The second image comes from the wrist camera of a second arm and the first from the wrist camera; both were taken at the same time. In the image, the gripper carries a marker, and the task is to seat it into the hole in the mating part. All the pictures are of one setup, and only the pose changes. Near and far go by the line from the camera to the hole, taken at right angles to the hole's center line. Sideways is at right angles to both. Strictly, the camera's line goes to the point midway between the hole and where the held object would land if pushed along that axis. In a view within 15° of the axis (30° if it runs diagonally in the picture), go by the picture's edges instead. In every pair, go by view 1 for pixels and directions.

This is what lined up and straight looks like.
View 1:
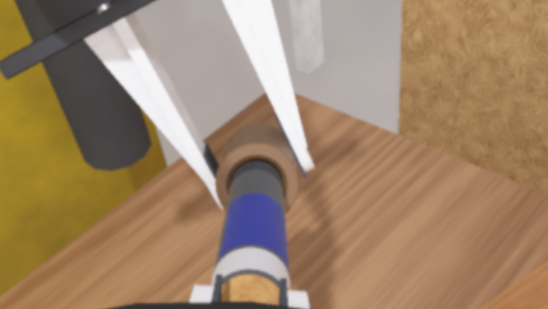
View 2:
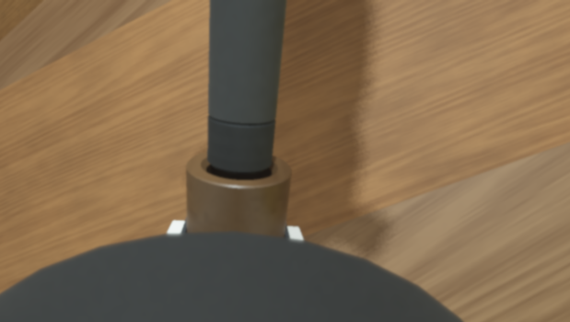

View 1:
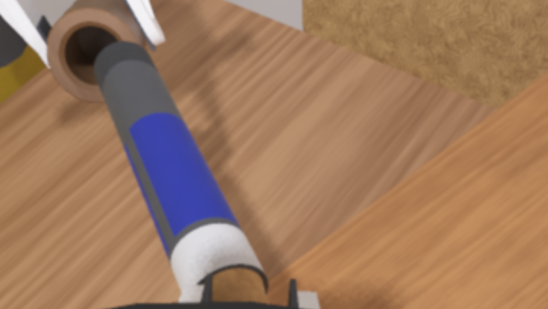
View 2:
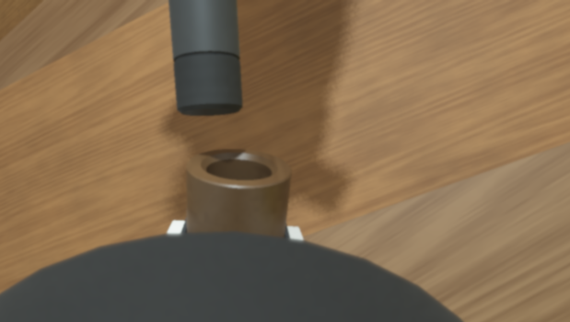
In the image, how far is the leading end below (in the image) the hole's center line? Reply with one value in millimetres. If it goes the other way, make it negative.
0.7
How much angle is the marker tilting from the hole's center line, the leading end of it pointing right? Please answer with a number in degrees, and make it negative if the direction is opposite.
-14
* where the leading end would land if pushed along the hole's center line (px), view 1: (125, 58)

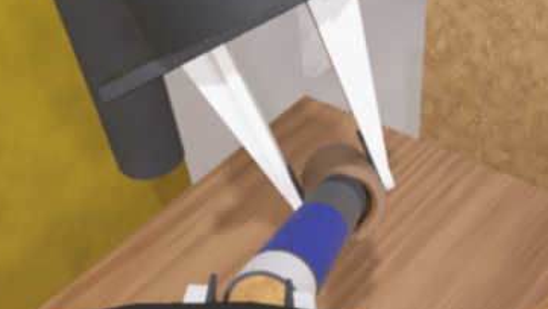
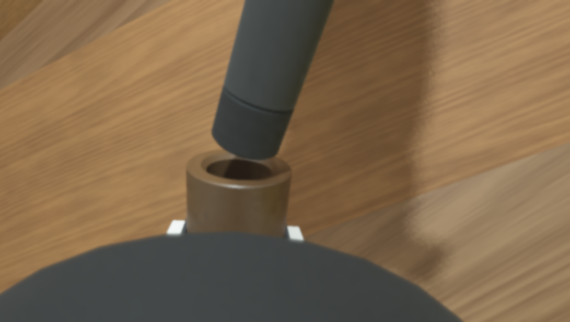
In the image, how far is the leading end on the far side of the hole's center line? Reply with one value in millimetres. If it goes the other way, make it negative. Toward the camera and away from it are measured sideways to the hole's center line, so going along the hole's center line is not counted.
-5.5
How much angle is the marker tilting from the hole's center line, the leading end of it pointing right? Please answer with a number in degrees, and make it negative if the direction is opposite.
13
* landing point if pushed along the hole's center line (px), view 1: (338, 192)

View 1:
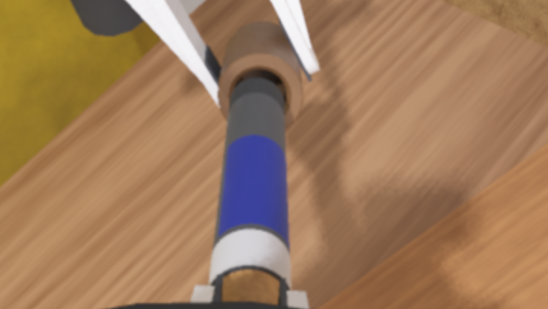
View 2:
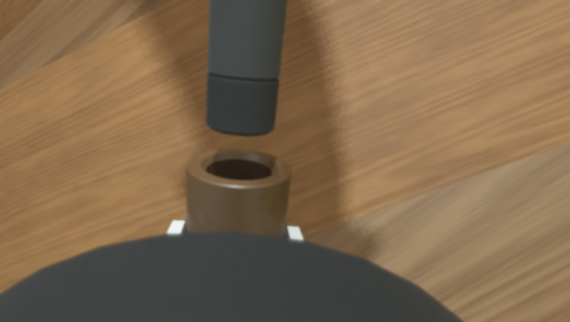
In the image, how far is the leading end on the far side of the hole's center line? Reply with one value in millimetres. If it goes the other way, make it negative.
-2.1
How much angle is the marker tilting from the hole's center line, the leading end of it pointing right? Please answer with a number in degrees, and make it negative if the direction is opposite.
0
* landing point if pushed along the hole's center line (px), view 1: (257, 90)

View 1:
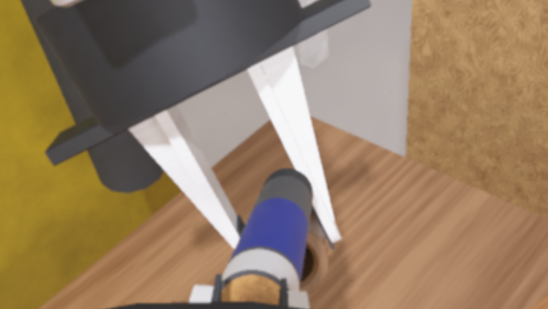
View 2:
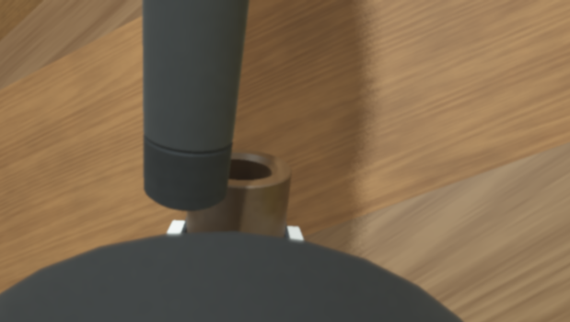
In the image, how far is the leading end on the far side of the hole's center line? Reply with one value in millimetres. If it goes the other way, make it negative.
-26.5
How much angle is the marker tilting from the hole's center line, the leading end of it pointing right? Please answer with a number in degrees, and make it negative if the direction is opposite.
5
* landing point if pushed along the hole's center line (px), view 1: (288, 190)
